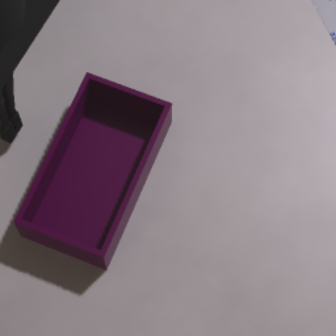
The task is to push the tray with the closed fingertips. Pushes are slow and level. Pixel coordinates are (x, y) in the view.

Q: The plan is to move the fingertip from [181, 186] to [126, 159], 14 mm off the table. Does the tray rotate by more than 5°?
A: Yes
